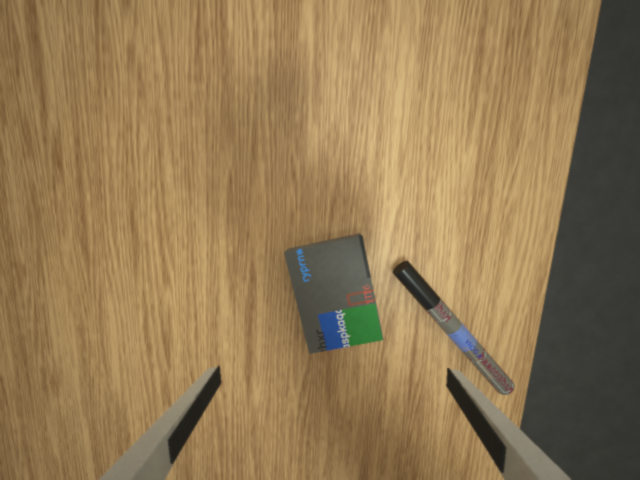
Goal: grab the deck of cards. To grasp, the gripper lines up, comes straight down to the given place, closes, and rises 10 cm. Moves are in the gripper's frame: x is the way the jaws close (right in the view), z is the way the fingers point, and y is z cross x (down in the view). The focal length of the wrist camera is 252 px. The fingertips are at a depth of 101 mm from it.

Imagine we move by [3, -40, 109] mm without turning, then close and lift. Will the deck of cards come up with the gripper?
No

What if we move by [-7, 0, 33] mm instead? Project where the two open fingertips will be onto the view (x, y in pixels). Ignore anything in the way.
[234, 332] and [404, 333]

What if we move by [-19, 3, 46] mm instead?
[223, 326] and [377, 327]

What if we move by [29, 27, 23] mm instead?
[300, 392] and [482, 395]
